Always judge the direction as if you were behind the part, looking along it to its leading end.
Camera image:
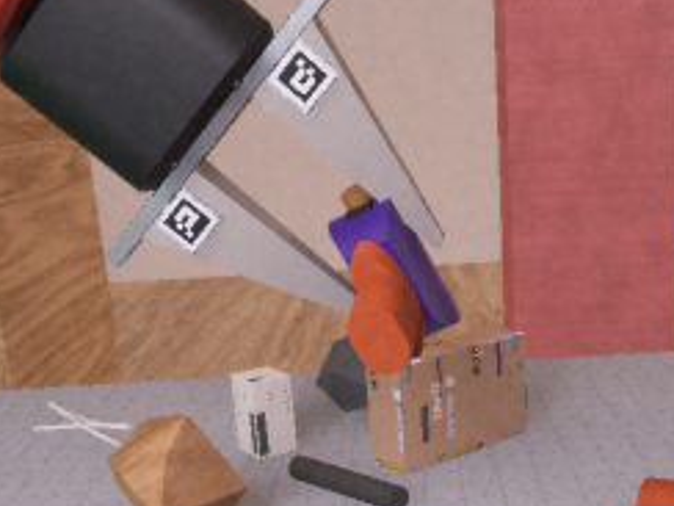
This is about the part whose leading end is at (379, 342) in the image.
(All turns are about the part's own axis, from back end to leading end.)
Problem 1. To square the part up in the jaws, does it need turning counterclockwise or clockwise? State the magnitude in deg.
clockwise, 21°
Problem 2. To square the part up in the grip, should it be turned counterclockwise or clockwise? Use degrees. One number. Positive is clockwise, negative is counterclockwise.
21
